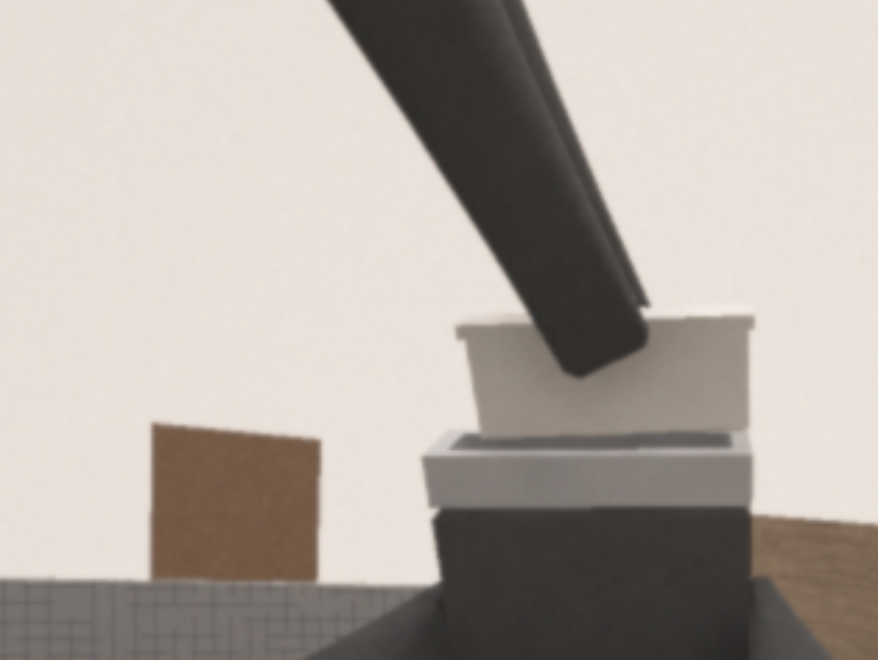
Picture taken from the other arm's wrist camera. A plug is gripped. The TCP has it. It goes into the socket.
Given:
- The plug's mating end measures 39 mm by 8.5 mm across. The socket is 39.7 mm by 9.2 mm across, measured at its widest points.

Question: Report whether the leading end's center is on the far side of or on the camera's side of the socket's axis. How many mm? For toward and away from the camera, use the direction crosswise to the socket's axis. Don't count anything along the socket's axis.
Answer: far side, 3.7 mm
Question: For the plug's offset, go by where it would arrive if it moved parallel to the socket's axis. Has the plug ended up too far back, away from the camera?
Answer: Yes
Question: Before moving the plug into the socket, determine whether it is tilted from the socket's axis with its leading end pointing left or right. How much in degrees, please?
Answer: right, 2°
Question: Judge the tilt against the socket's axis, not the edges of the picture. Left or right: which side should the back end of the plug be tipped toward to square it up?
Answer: Right
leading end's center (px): (618, 427)
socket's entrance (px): (594, 441)
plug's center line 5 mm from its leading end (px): (615, 393)
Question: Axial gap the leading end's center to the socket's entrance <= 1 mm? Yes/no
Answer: yes
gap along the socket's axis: 1.0 mm
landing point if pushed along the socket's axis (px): (618, 433)
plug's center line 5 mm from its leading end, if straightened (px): (616, 393)
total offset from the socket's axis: 5.2 mm
